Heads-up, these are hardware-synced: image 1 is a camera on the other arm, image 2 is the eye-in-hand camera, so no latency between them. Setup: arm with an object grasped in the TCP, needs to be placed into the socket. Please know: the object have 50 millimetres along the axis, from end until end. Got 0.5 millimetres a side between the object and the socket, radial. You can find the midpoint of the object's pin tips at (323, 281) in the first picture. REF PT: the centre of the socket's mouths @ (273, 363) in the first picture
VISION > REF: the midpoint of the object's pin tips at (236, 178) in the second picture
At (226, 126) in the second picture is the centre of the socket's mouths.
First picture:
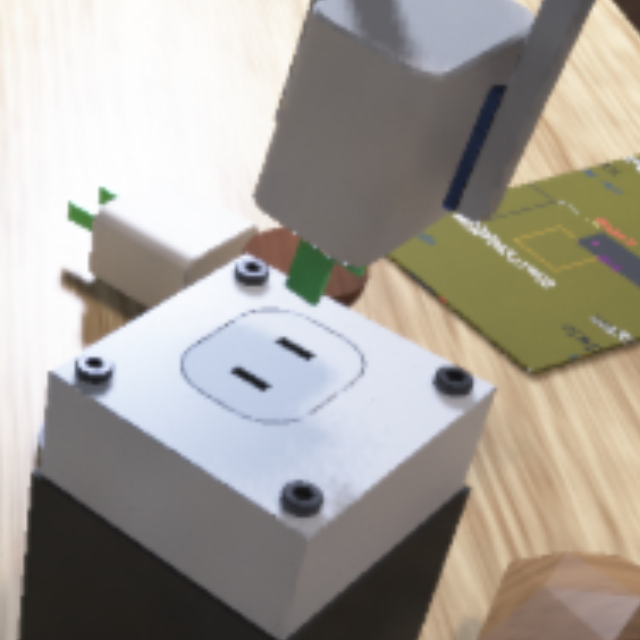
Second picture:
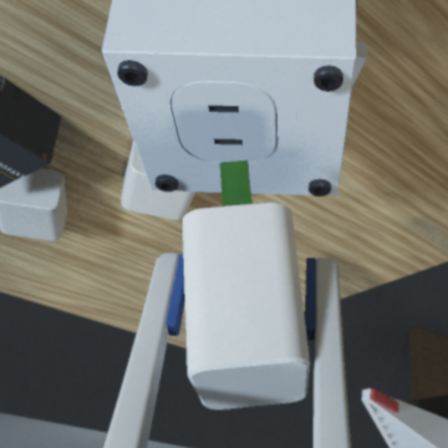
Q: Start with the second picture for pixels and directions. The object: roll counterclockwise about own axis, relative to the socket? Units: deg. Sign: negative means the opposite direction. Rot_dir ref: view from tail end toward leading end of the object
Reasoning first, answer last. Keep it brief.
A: Across its leading end, its midline runs from (222, 179) to (249, 177)
Matched to the socket, that would run from (222, 179) to (249, 177)
So it's rolled about 0°
Answer: 0

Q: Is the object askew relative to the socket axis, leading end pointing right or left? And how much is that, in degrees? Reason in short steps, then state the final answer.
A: Leading end at (236, 178)
30 mm back along its center line: (245, 297)
If it were straight, that would be at (226, 297)
The difference has a component of 18.9 px right
At about 4.75 px/mm, that's 18.9 / 4.75 = 4.0 mm
Its tail end leans asin(4.0 / 30) = 8° that way, so its leading end points left
Answer: left, 8°

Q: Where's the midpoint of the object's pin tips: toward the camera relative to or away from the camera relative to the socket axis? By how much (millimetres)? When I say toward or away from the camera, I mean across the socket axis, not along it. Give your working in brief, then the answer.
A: The second picture: leading end at (236, 178), socket at (226, 126)
The first picture: leading end at (323, 281), socket at (273, 363)
Let g be the gap along the axis, d the offset away from the second picture's camera, and s the offset to the right in the second picture
s ≈ 3.5 mm
In the second picture it looks 11.4 mm out along the axis: 0.79 g + 0.61 d - 0.01 s = 11.4
In the first picture it looks 14.8 mm out along the axis: 0.8 g - 0.47 d - 0.36 s = 14.8
Solving: g = 17.7 mm, d = -4.1 mm
Answer: toward, 4.1 mm
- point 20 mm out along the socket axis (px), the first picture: (293, 267)
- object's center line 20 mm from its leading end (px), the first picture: (361, 183)
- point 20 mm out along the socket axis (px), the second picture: (219, 194)
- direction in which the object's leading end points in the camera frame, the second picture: [-0.10, -0.90, 0.41]
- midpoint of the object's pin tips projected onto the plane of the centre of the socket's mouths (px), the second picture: (241, 117)
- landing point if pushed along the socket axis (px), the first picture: (304, 365)
